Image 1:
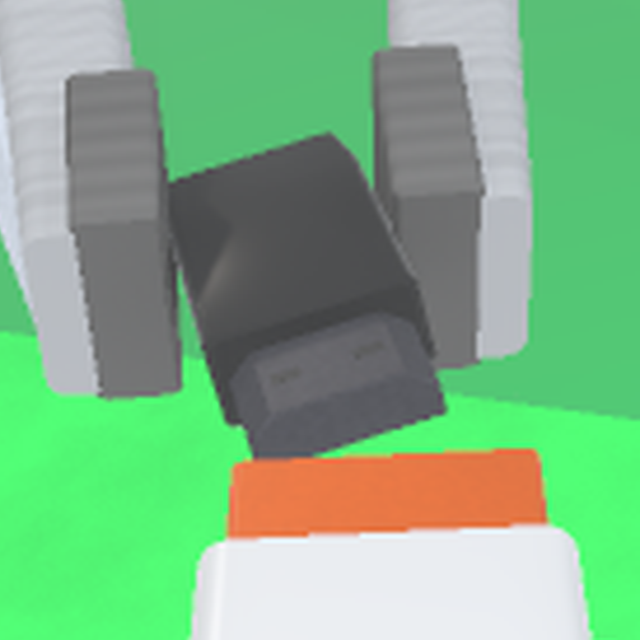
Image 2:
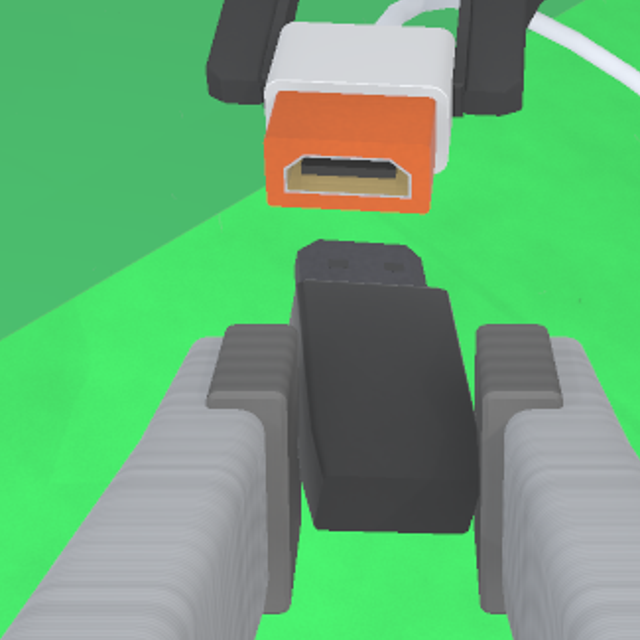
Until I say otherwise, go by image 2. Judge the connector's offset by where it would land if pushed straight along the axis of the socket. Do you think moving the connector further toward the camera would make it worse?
No
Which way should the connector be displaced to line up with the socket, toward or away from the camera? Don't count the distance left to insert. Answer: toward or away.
toward
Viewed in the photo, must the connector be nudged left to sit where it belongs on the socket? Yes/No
Yes
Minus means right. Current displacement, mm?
-3.0 mm
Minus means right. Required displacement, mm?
3.0 mm
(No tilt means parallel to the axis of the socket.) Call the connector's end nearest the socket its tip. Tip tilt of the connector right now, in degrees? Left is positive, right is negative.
+12°
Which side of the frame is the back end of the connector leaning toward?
Right
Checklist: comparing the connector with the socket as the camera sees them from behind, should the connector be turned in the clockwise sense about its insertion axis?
No
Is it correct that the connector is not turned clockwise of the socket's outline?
No
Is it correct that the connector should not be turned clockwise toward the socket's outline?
Yes
